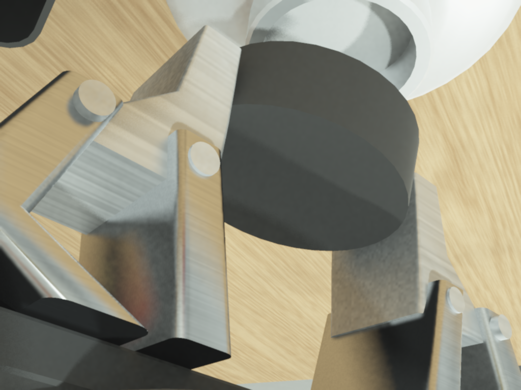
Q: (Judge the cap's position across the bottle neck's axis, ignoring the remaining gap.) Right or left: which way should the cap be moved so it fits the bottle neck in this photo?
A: right
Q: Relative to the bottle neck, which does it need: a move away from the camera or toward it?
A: toward
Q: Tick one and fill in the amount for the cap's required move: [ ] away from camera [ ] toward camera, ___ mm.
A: Toward camera, 2.6 mm
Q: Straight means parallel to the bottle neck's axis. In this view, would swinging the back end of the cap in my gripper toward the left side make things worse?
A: Yes
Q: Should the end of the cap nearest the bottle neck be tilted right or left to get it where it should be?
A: left
